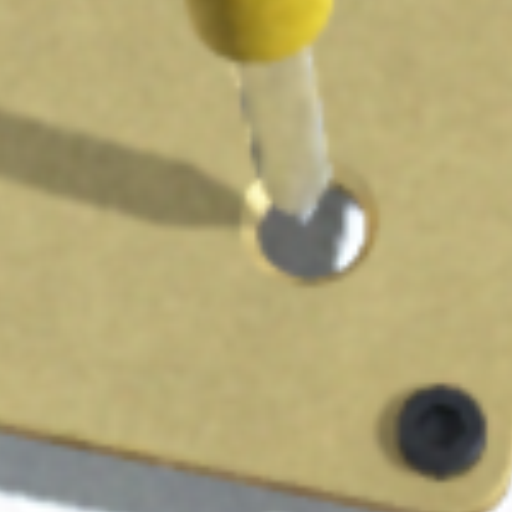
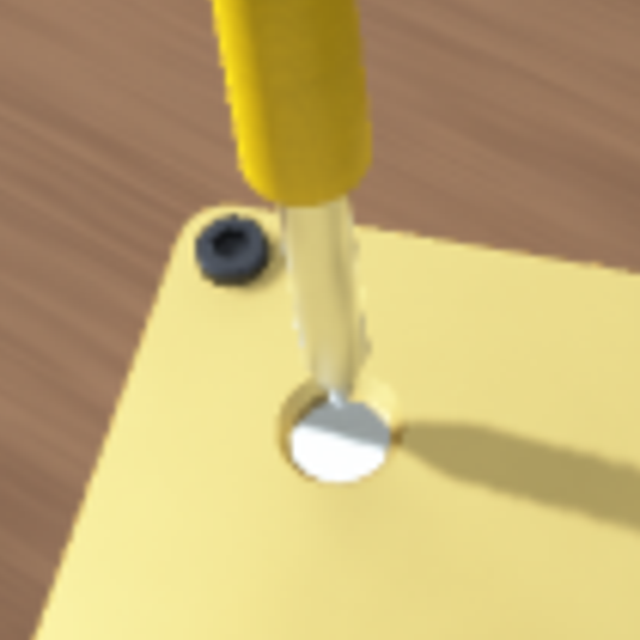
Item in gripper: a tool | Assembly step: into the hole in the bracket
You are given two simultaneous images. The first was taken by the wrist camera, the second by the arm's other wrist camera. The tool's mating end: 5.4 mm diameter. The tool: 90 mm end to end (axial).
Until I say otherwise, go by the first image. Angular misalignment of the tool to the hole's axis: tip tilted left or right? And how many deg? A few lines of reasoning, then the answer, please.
Tip at x=302, y=218
30 mm back along its center line: x=265, y=30
If it were straight, that would be at x=265, y=30
The difference has a component of 0.0 px right
At about 15.09 px/mm, that's 0.0 / 15.09 = 0.0 mm
Its back end leans asin(0.0 / 30) = 0° that way
Answer: 0°
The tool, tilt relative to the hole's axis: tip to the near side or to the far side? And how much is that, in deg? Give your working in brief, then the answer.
If it were straight, the tool would be seen about 25° from end-on
It's seen about 25° from end-on
Its back end leans 25 - 25 = 0°
Answer: 0°
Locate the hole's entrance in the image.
x=309, y=220
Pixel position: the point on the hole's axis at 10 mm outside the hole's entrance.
x=298, y=163
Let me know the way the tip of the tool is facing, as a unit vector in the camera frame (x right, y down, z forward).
[0.06, 0.59, 0.81]
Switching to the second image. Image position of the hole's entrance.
x=340, y=427
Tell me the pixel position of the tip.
x=342, y=404
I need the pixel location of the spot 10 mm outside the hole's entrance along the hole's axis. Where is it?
x=330, y=361
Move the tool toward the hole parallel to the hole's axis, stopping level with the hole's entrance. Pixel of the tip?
x=344, y=418
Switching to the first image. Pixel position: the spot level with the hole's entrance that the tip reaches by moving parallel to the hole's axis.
x=304, y=230
